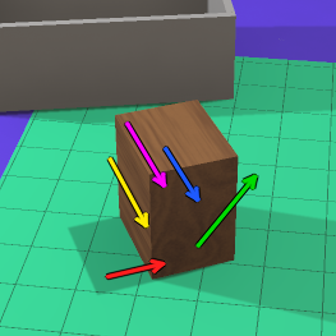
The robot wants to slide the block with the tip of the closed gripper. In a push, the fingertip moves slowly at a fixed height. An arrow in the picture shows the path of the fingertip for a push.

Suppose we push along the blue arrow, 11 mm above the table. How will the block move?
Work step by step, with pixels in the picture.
The push goes from [165, 148] to [197, 199].
In the picture, it goes mostly down.
The center of mass is at [175, 188]. Projected to the push's height, it's at [175, 216].
The push's line passes right of the center of mass.
Pushing down, right of the center of mass, turns it clockwise.
Answer: It slides, and turns clockwise by about 35° (seen from above).
